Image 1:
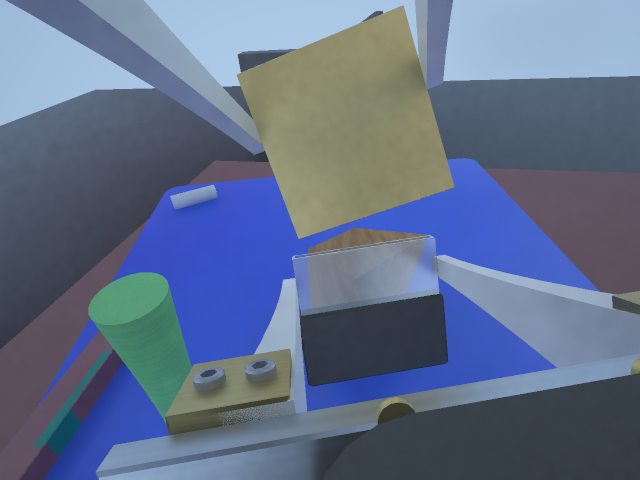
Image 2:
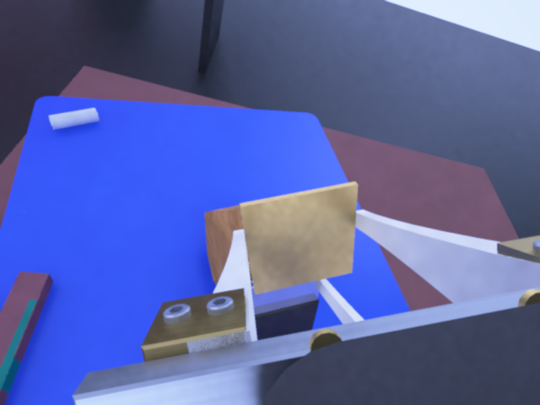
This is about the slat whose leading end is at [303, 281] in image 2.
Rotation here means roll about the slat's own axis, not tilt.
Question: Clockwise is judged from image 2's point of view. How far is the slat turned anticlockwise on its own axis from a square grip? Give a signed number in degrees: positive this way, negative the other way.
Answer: 3
